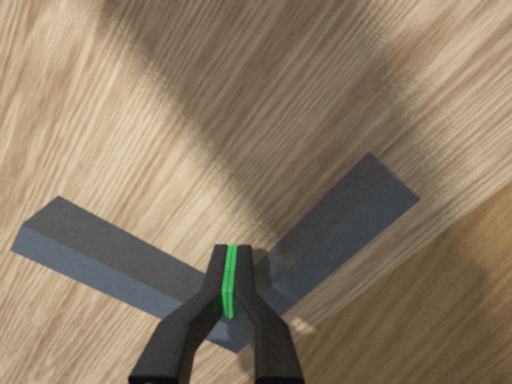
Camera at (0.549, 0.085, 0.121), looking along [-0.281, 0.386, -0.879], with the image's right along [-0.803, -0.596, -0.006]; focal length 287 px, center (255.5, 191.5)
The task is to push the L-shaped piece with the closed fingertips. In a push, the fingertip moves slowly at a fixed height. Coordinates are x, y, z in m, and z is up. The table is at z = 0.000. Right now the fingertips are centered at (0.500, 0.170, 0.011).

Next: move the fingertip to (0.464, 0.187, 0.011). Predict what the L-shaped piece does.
It slides, and turns clockwise by about 10° (seen from above).

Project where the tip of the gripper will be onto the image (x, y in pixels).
(270, 306)

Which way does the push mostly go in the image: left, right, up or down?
down
